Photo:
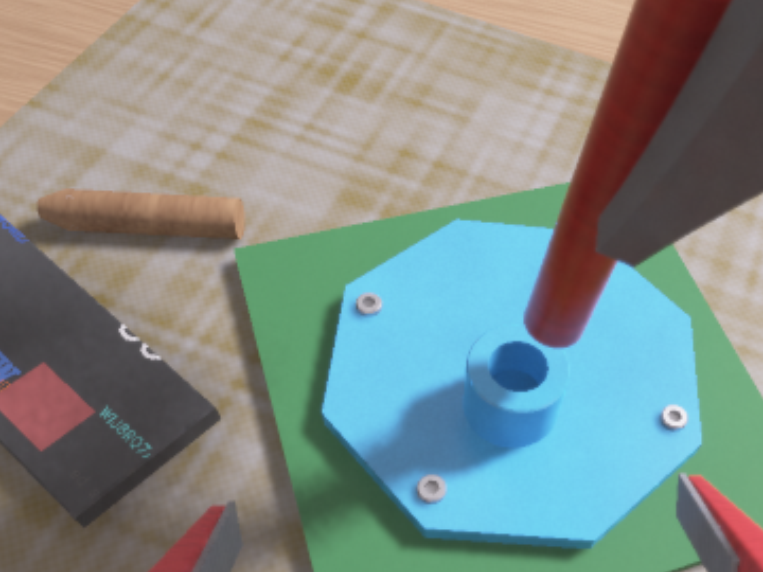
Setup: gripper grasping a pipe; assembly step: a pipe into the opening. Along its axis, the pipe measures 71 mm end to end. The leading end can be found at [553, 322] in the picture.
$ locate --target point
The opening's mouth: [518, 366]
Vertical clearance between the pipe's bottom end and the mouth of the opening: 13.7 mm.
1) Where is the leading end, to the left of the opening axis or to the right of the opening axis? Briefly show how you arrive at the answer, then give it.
Leading end at [553, 322], opening at [518, 366]
Gap along the axis ≈ 13.7 mm
Pushed straight in, it lands at [544, 361]
Its miss has a component of 24.3 px to the right
Scale that way ≈ 4.87 px/mm
Offset = 24.3 / 4.87 = 5.0 mm
Answer: right
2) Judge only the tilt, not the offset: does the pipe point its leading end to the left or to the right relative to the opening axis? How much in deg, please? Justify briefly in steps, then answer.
Leading end at [553, 322]
50 mm back along its center line: [640, 113]
If it were straight, that would be at [605, 106]
The difference has a component of 36.4 px to the right
At about 7.36 px/mm, that's 36.4 / 7.36 = 4.9 mm
Its rear end leans asin(4.9 / 50) = 6° that way, so its leading end points to the left
Answer: 6° left
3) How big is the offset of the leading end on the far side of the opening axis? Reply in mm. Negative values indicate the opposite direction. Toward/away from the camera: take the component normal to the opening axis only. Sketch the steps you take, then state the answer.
Leading end at [553, 322], opening at [518, 366]
Gap along the axis ≈ 13.7 mm
Pushed straight in, it lands at [544, 361]
Its miss has a component of 10.4 px further from the camera
Scale that way ≈ 4.06 px/mm
Offset = 10.4 / 4.06 = 2.6 mm
Answer: 2.6
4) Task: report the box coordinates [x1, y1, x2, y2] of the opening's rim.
[488, 341, 548, 392]
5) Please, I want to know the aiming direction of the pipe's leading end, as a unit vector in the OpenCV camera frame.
[-0.20, 0.48, 0.86]
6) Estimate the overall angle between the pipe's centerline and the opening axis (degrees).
6
